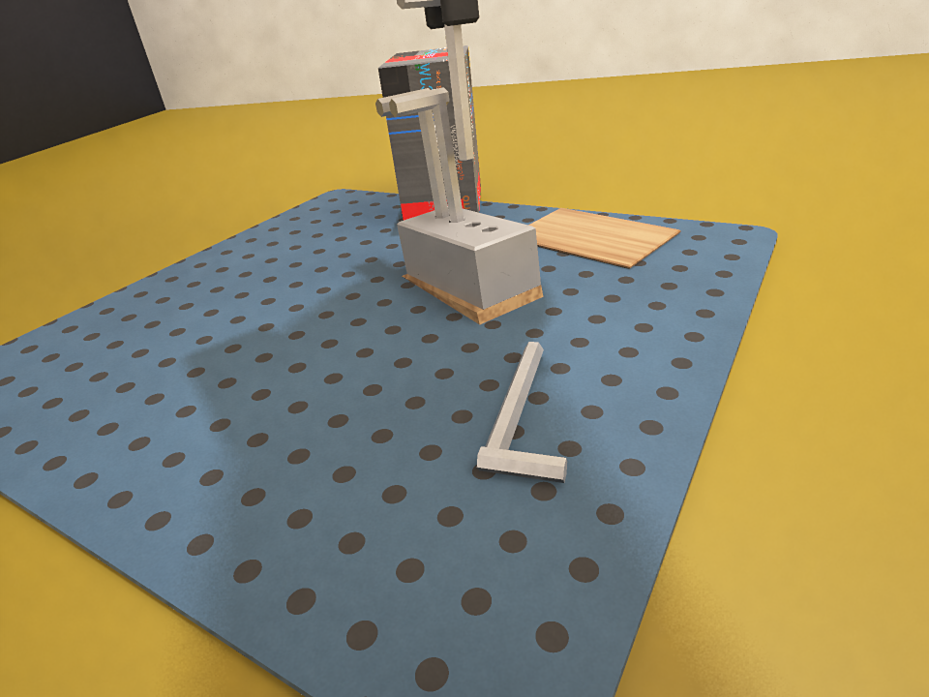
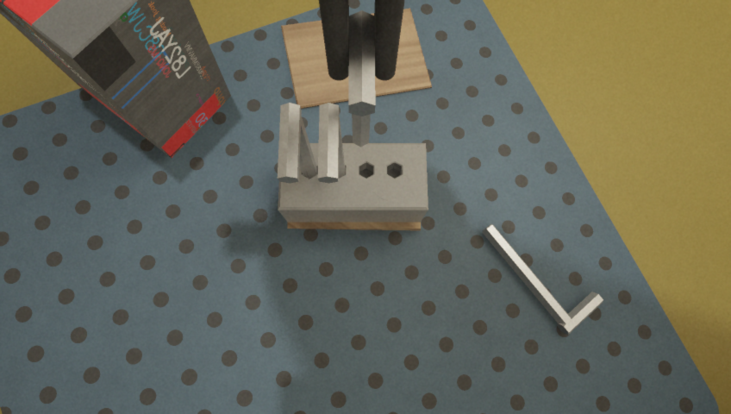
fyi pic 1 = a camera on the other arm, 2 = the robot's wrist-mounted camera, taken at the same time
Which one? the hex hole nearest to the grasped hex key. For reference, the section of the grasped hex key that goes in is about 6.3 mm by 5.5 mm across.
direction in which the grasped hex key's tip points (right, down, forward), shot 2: [-0.01, 0.27, 0.96]
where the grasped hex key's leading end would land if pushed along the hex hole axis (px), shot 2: (360, 163)
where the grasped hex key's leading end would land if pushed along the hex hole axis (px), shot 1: (475, 221)
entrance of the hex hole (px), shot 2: (366, 170)
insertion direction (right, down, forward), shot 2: [0.00, 0.23, 0.97]
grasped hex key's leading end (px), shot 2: (360, 139)
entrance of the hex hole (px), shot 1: (472, 224)
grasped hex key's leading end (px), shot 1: (466, 159)
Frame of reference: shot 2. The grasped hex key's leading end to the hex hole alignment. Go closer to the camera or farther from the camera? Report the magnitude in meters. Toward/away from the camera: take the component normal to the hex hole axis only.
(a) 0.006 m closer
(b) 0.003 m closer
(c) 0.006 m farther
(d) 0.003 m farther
b
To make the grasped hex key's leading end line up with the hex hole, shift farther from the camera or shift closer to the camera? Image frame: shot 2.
closer
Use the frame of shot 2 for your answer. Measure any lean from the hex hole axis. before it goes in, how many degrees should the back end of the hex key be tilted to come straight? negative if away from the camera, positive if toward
+2.4°
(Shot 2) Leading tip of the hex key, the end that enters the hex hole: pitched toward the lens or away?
Toward the lens
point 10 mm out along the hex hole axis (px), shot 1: (468, 198)
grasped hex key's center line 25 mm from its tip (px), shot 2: (361, 100)
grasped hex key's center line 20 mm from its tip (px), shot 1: (460, 101)
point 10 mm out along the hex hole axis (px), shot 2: (366, 161)
